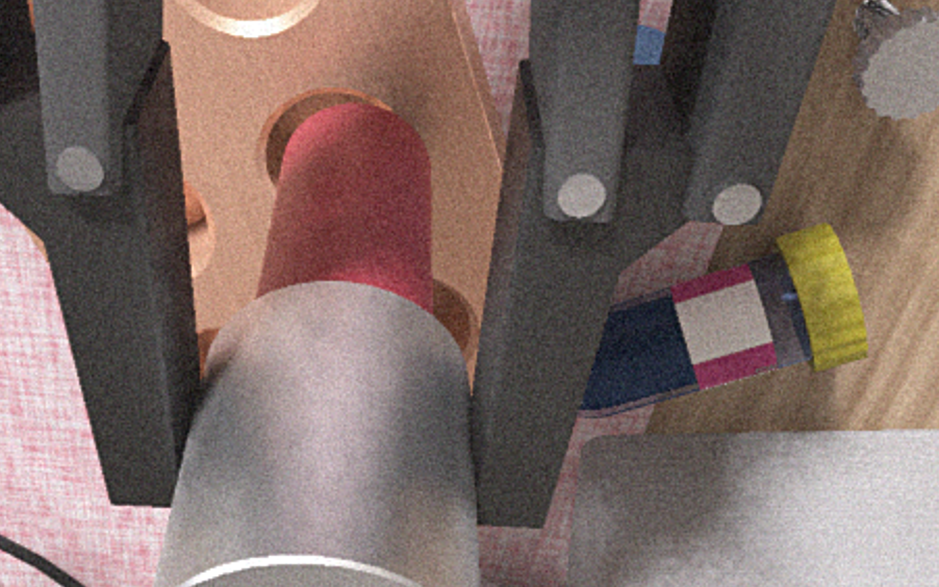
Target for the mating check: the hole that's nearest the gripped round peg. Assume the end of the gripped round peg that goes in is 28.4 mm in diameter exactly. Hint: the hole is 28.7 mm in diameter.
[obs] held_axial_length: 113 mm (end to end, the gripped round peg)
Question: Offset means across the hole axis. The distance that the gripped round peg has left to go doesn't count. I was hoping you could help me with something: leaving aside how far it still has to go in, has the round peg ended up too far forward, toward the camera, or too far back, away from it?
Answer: forward
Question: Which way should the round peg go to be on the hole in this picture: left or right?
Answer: left
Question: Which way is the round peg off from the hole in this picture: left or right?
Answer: right
